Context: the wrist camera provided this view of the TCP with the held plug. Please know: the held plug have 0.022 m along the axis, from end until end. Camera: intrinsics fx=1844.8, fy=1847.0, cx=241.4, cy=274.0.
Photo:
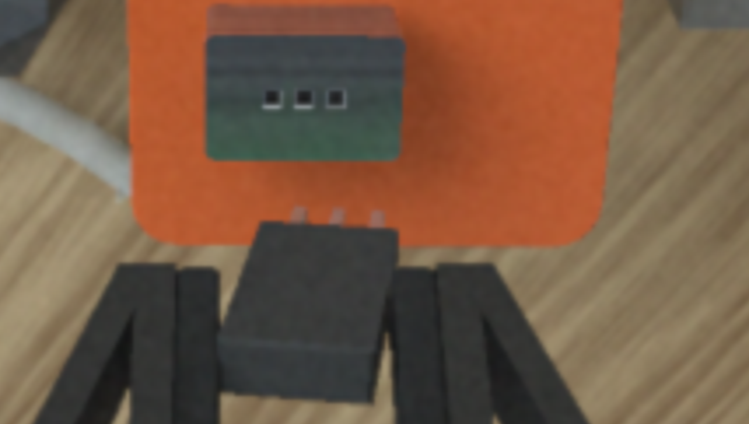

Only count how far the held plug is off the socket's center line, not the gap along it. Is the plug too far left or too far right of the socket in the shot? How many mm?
Right, 1 mm

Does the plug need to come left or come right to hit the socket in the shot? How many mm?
Left, 1 mm

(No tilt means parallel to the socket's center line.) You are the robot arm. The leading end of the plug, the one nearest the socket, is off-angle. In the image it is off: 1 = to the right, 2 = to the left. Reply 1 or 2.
1

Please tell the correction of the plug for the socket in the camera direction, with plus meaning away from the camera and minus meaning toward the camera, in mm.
+2 mm

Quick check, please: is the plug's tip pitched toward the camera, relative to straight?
No

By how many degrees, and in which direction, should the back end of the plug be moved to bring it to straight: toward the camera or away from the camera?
2°, away from the camera
